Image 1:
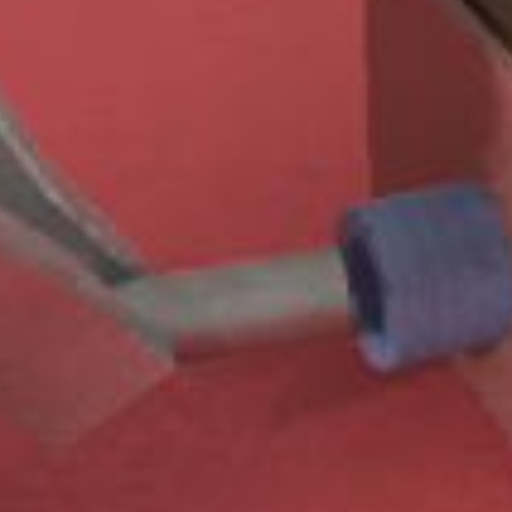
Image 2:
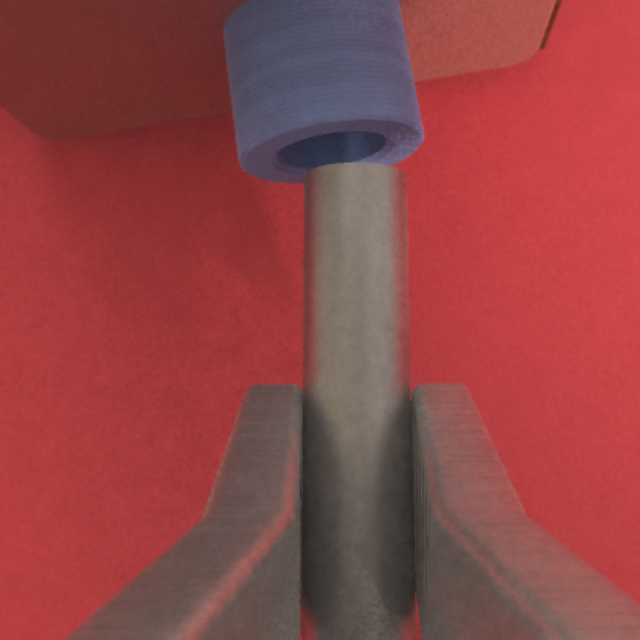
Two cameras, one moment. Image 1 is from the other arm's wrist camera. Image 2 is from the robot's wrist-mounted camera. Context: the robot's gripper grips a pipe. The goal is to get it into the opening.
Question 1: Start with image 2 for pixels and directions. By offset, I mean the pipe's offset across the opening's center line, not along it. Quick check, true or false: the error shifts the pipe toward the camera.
True
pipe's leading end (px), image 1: [341, 289]
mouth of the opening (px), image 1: [363, 288]
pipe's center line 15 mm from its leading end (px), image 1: [227, 309]
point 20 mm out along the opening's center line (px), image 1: [218, 322]
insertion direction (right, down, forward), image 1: [0.89, -0.19, 0.41]
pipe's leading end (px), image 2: [355, 176]
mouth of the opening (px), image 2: [332, 154]
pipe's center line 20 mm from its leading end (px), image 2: [356, 352]
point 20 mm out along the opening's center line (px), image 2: [358, 320]
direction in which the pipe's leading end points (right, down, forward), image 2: [0.00, -0.97, 0.24]
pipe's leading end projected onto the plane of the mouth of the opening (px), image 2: [350, 145]
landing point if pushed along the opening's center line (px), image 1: [369, 282]
